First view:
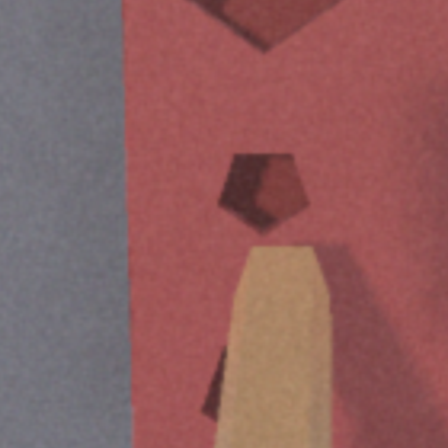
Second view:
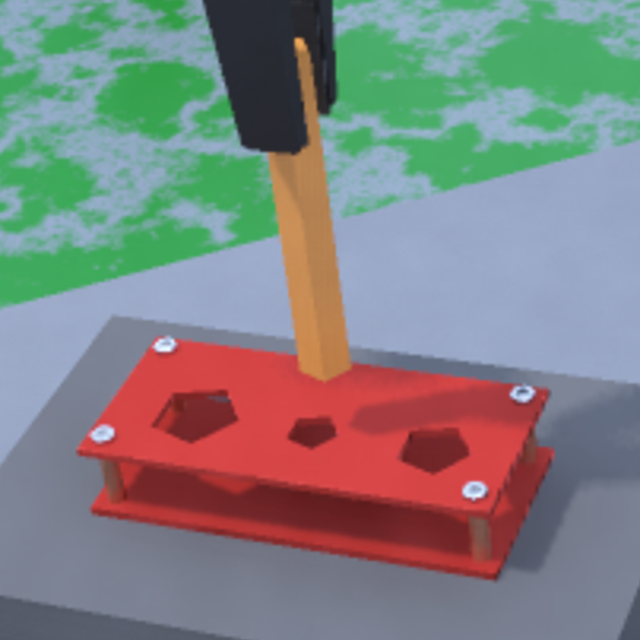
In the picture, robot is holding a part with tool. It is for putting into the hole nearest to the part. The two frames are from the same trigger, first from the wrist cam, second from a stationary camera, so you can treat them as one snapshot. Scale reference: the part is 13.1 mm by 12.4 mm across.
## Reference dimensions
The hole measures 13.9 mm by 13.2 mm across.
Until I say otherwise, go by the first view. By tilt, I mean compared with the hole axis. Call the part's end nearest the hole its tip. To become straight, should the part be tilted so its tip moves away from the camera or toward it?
It should be tilted so its tip moves away from the camera.
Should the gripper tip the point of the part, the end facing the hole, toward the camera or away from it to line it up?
Away from it
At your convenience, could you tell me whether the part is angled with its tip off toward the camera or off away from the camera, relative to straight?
Toward
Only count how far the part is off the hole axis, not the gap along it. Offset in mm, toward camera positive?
-5.4 mm
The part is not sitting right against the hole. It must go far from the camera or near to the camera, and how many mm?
Near to the camera, by 5.4 mm.
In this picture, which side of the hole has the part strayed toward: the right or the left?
It has strayed toward the right.
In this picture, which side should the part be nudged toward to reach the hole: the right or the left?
It should be nudged toward the left.
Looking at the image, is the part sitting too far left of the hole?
No
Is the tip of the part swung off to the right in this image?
Yes.
